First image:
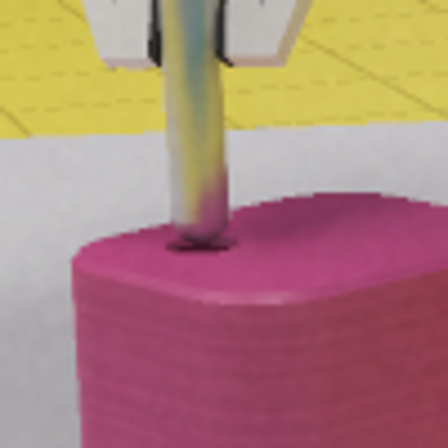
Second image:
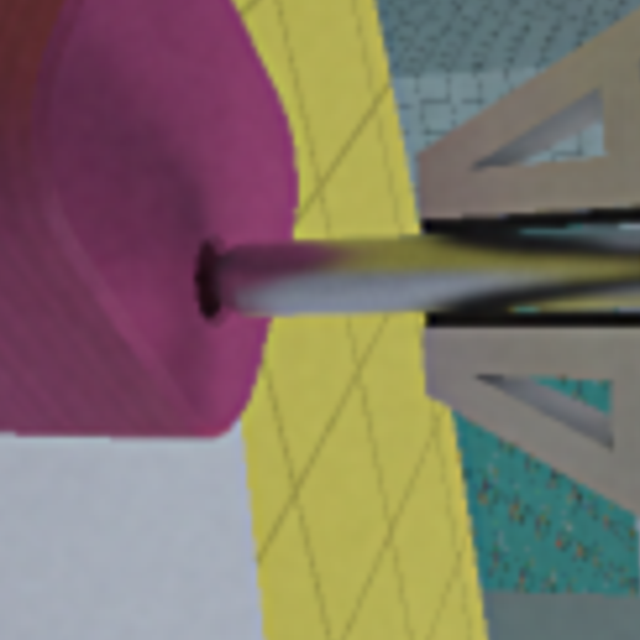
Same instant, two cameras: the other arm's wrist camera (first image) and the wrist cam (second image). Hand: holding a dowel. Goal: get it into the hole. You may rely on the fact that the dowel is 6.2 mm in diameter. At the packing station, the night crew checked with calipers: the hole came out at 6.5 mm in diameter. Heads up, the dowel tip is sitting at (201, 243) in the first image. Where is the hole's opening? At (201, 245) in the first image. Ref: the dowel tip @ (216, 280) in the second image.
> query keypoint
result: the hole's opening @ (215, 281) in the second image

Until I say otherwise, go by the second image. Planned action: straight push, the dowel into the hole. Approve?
Yes. It's lined up and straight, so push it straight in.
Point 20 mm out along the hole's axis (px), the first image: (190, 53)
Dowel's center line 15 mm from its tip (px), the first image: (193, 99)
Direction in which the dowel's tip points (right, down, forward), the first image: [0.06, 1.00, 0.07]
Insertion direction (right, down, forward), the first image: [0.06, 1.00, 0.06]
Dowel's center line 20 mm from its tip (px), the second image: (452, 272)
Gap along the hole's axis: 0.0002 m
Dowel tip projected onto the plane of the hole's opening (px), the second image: (214, 280)
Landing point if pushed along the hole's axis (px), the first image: (201, 245)
